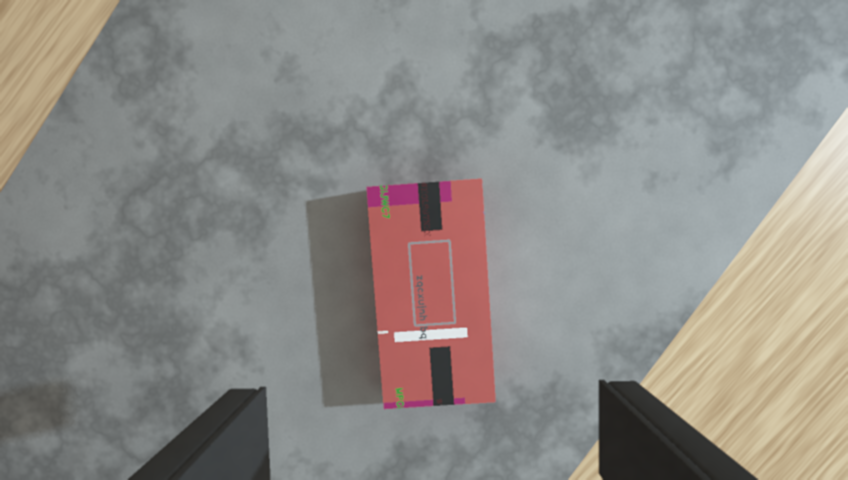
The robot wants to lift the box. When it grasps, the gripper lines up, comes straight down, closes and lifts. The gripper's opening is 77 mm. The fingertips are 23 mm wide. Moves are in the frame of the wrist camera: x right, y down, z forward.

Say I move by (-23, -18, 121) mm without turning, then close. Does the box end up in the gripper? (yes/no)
no
